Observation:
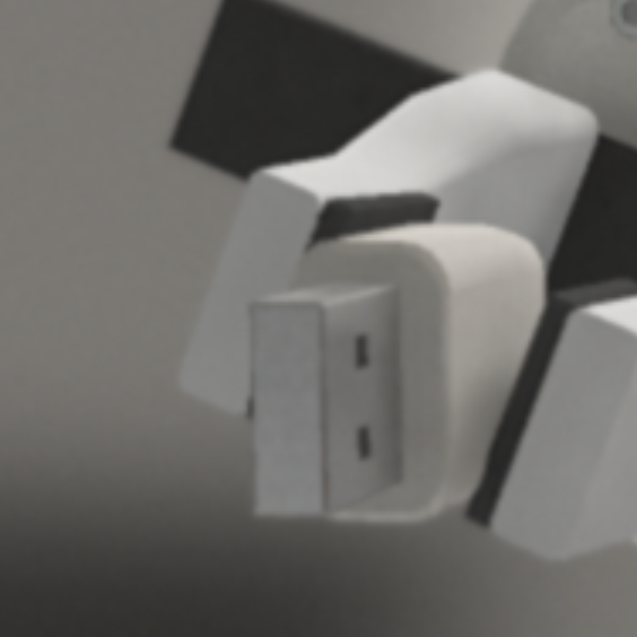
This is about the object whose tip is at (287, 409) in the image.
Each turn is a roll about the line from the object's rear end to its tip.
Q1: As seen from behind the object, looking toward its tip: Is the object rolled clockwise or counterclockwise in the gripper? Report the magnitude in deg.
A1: 22 deg clockwise
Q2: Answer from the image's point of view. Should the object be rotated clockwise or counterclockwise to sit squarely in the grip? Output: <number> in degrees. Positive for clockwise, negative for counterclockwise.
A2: 22
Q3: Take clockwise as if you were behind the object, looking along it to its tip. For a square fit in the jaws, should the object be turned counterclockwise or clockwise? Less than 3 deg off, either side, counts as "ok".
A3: Counterclockwise
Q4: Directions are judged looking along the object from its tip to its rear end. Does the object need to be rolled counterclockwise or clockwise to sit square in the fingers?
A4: Clockwise
